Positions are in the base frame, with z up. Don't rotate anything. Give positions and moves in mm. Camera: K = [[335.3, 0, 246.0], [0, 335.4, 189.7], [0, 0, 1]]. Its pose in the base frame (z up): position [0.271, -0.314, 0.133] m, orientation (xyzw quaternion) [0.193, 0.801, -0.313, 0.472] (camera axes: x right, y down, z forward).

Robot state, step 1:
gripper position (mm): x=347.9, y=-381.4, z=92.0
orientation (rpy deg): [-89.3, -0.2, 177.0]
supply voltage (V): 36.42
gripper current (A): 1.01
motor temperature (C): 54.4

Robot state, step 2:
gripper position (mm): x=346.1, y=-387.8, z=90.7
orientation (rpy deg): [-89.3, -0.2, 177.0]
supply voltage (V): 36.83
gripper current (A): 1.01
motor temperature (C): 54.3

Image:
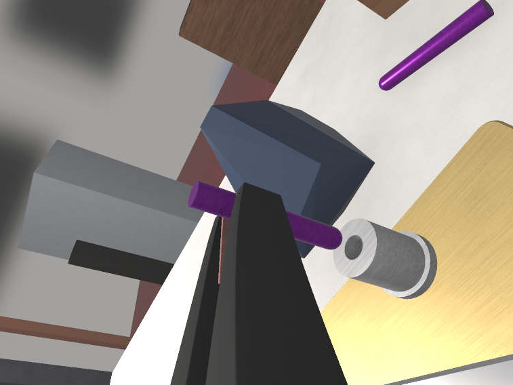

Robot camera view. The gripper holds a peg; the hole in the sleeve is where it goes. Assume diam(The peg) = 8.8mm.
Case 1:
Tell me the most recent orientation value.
[-89.3, -0.2, 177.0]
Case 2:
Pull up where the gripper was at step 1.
x=347.9, y=-381.4, z=92.0
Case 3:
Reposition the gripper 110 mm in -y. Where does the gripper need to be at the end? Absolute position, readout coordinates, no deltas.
x=346.1, y=-497.8, z=90.7
